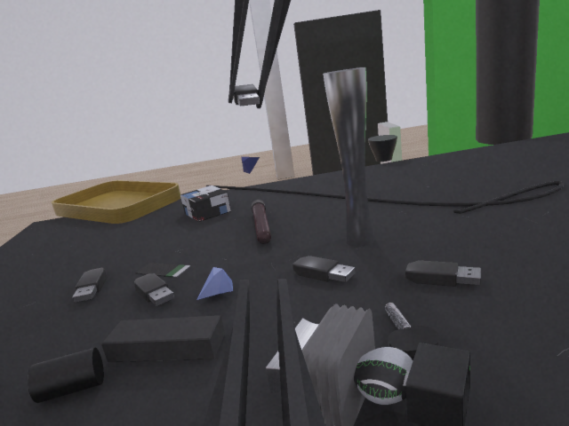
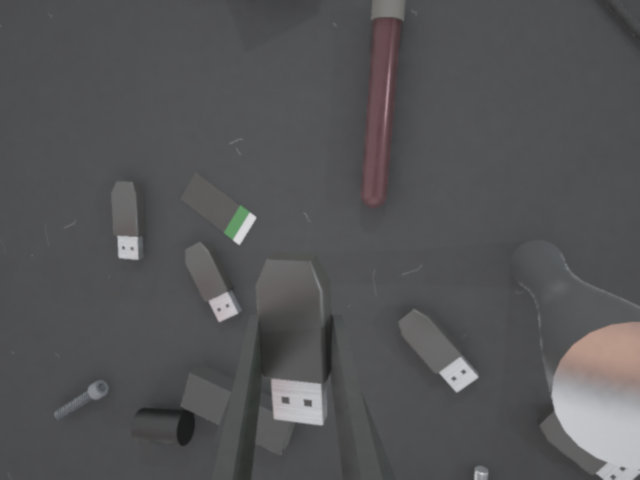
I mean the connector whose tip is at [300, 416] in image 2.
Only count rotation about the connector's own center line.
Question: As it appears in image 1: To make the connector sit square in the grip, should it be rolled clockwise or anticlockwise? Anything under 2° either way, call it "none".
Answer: Clockwise

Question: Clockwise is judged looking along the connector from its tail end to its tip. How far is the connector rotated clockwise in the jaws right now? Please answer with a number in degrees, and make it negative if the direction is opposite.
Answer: 17
